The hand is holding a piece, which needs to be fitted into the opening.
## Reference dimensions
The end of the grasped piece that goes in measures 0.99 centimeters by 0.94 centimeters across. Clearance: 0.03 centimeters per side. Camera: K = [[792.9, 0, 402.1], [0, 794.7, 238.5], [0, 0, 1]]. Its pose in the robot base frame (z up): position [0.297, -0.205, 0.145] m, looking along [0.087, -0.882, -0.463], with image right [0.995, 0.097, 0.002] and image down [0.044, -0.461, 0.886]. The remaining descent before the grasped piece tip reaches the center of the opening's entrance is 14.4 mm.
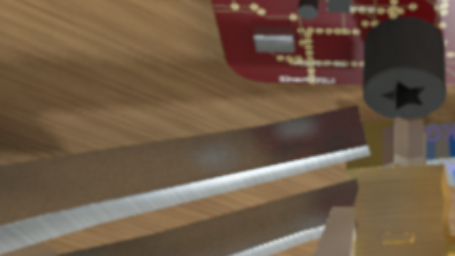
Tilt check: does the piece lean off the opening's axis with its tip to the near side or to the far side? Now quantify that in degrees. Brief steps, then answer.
Tip at (405, 127)
20 mm back along its center line: (405, 209)
If it were straight, that would be at (406, 206)
The difference has a component of 3.3 px to the far side
At about 2.38 px/mm, that's 3.3 / 2.38 = 1.4 mm
Its tail end leans asin(1.4 / 20) = 4° that way, so its tip points to the near side
Final answer: 4° to the near side

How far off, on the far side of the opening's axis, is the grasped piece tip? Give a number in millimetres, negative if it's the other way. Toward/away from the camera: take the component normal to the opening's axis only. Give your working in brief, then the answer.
Tip at (405, 127), opening at (404, 95)
Gap along the axis ≈ 14.4 mm
Pushed straight in, it lands at (405, 75)
Its miss has a component of 20.0 px to the near side
Scale that way ≈ 2.73 px/mm
Offset = 20.0 / 2.73 = 7.3 mm
Final answer: -7.3

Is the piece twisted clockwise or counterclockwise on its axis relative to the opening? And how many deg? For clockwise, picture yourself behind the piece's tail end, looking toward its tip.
10° counterclockwise

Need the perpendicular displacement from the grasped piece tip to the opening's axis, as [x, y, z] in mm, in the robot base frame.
[0.5, -7.3, 0.0]

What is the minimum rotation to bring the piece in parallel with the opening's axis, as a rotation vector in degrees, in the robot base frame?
[-4, 0, 0]

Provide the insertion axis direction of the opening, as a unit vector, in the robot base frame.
[0.00, 0.00, -1.00]

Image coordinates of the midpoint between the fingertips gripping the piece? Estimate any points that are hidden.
(407, 218)

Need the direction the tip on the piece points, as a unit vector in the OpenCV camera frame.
[0.01, -0.92, 0.40]

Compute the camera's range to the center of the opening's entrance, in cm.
19.1 cm
